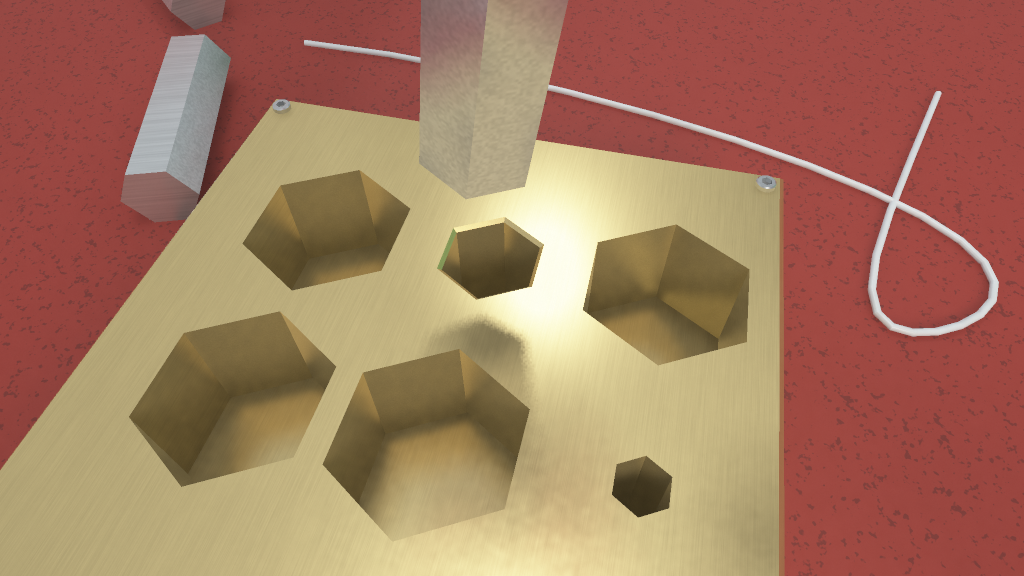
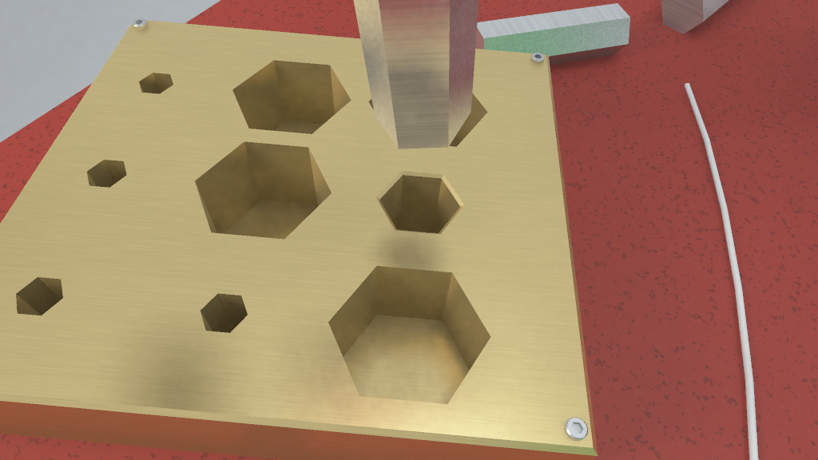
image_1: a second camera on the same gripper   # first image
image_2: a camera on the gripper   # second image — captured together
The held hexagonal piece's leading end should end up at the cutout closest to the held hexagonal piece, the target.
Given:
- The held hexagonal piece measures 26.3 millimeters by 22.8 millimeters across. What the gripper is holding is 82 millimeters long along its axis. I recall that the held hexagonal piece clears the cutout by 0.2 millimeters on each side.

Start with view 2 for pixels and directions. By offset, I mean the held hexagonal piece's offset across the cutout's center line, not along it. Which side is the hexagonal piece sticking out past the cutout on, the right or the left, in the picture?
left
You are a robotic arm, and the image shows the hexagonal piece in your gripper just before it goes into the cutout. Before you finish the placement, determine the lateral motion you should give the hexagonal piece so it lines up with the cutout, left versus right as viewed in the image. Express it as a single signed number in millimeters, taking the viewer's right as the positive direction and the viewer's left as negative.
+1.7 mm
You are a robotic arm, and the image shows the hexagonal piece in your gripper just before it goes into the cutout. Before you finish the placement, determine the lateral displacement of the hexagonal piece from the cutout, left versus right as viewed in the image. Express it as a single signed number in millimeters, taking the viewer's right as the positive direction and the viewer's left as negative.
-1.7 mm
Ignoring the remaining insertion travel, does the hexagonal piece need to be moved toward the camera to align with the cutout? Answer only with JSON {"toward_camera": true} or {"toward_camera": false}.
{"toward_camera": true}
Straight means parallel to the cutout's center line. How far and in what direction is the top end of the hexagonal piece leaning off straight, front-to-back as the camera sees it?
9.3° toward the camera
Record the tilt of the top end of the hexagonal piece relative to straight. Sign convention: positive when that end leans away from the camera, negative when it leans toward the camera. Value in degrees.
-9.3°
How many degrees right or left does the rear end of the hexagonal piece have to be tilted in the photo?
5.3° right.
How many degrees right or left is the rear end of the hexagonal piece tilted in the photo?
5.3° left.
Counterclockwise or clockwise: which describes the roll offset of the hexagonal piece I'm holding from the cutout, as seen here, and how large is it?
Counterclockwise, 4.5°.
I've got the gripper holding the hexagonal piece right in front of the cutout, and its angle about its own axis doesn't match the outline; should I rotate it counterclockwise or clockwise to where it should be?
Rotate it 4.5° clockwise.
